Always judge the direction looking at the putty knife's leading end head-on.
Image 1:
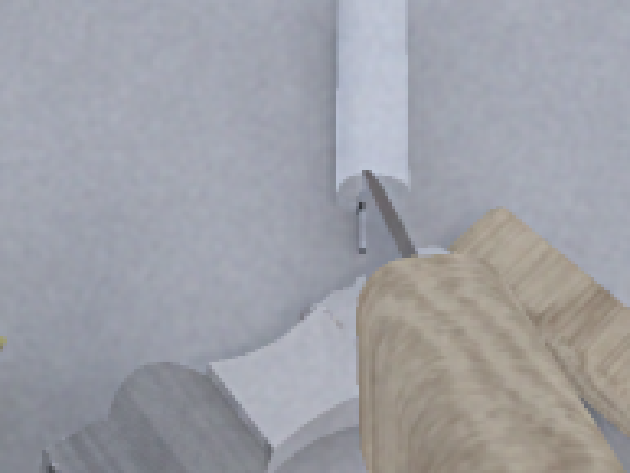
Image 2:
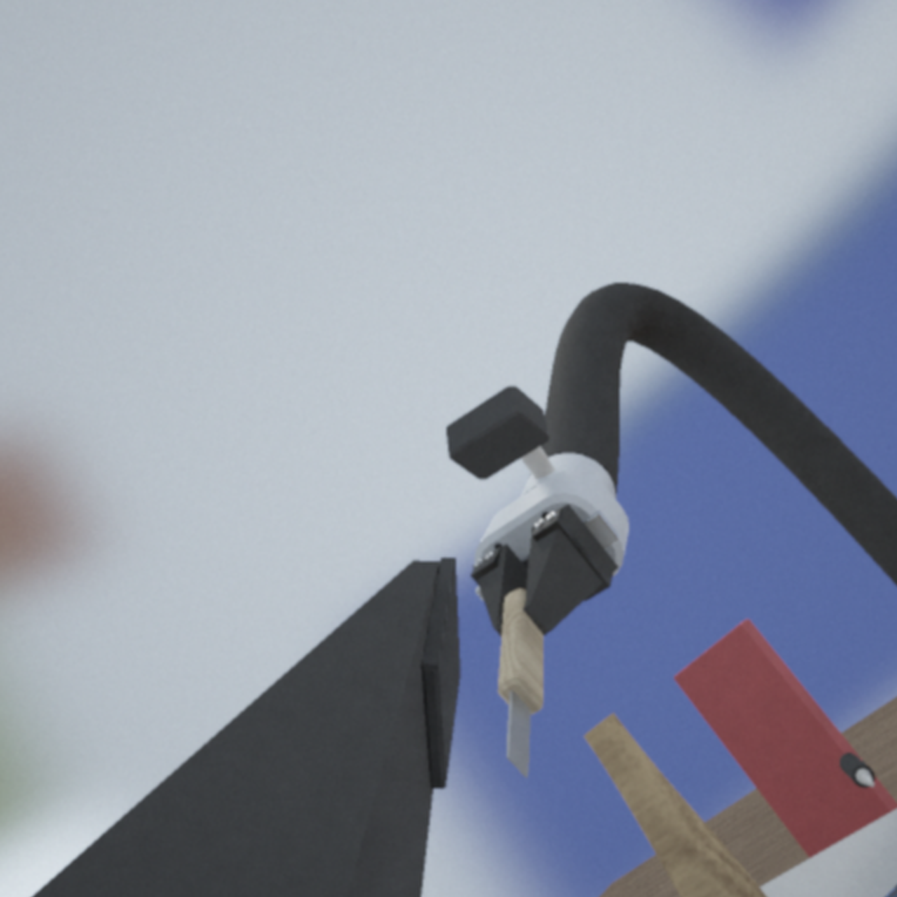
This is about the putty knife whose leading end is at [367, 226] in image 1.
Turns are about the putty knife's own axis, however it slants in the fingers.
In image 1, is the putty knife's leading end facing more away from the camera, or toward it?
away
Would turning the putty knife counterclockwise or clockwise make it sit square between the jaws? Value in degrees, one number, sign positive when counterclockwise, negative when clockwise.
4.5
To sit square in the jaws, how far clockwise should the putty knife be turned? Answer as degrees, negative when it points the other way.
-4.5
